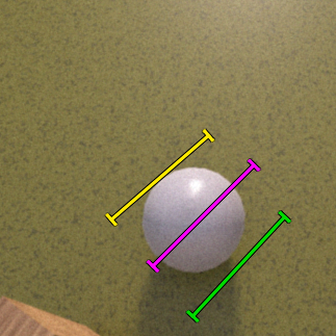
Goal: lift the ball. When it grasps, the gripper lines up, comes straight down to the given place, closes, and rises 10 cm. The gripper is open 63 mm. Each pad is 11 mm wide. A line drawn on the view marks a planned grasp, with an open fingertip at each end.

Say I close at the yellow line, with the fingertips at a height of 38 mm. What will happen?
A finger catches its edge, and pushes it aside.
